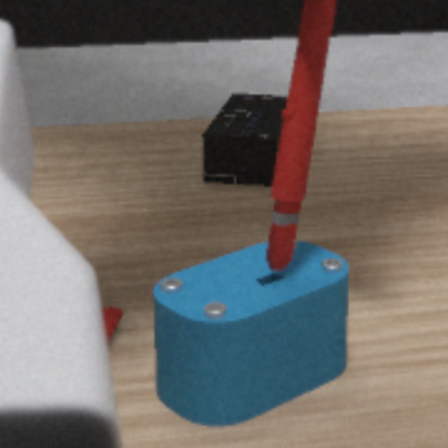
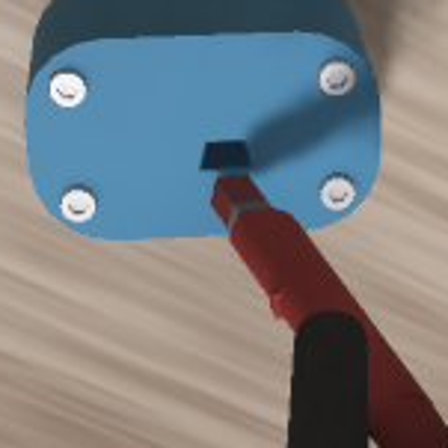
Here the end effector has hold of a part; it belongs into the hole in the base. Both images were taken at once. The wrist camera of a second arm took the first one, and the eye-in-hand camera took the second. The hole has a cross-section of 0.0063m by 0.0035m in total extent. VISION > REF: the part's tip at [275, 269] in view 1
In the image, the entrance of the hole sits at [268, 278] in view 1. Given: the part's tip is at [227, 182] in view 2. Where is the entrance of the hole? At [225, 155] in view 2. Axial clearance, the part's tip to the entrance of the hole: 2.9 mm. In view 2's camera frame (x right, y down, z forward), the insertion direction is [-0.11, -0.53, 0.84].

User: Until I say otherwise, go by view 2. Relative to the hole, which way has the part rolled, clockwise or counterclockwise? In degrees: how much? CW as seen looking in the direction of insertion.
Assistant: 0 degrees
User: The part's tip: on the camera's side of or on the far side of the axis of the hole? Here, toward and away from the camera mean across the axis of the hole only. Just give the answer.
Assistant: far side
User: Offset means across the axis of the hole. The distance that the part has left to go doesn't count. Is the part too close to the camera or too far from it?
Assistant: Too far
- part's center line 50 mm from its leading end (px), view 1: [315, 33]
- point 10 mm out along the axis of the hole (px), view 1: [268, 234]
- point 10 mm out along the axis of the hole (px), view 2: [229, 189]
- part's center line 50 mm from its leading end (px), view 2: [364, 370]
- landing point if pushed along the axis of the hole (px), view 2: [226, 172]
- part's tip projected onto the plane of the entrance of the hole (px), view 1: [275, 281]
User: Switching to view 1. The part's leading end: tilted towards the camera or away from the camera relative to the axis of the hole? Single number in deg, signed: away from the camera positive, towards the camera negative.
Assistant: -9
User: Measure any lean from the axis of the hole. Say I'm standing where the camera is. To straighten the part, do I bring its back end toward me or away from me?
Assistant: Toward
